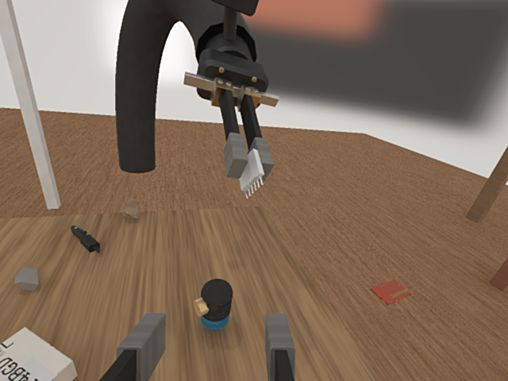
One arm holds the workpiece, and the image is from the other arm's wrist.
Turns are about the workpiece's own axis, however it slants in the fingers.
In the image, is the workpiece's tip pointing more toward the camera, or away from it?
Toward
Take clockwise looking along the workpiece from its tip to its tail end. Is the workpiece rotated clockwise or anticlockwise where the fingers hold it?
Clockwise
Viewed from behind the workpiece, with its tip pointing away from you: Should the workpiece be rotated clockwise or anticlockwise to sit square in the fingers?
Clockwise
